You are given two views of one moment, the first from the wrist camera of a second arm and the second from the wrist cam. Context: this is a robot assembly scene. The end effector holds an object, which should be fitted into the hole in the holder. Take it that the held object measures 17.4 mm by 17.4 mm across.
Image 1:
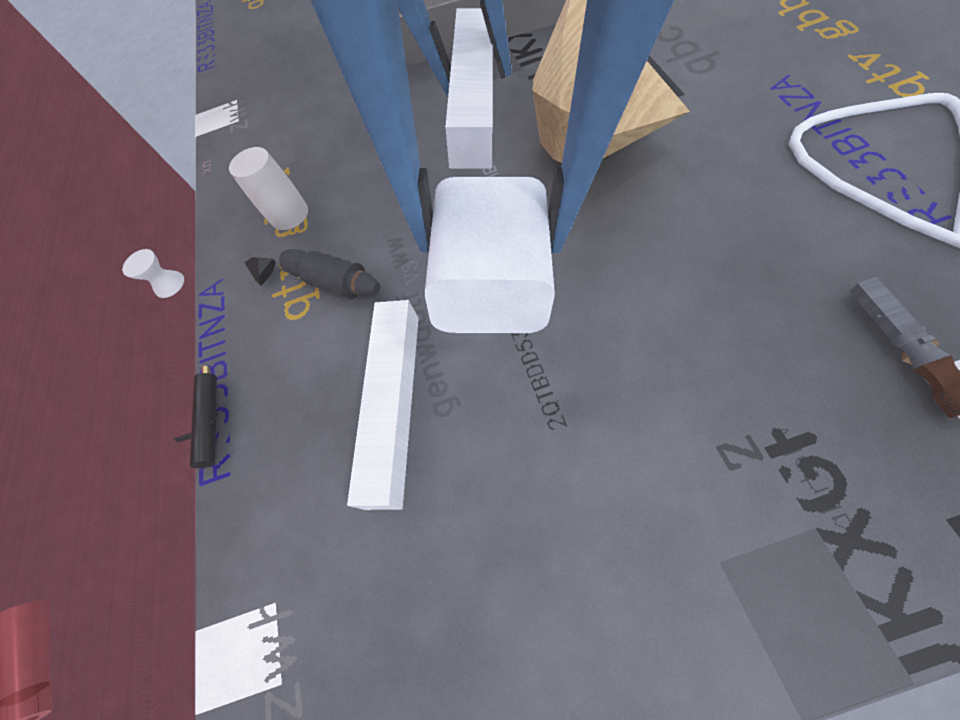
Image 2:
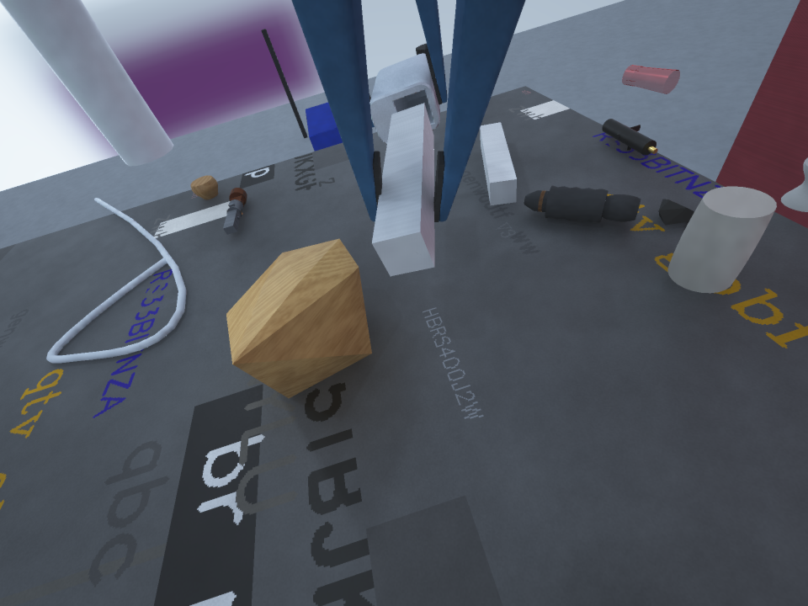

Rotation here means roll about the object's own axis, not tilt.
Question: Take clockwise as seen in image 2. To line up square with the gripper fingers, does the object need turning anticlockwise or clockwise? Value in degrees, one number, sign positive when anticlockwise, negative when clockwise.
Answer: -19
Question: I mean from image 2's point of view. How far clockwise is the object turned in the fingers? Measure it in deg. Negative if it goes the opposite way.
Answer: -19
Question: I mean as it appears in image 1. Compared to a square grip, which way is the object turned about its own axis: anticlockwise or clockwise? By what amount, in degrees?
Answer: 19° clockwise
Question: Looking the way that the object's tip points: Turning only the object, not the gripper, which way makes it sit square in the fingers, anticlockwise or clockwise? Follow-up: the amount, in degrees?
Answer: 19° clockwise
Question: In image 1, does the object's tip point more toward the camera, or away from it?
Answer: Toward
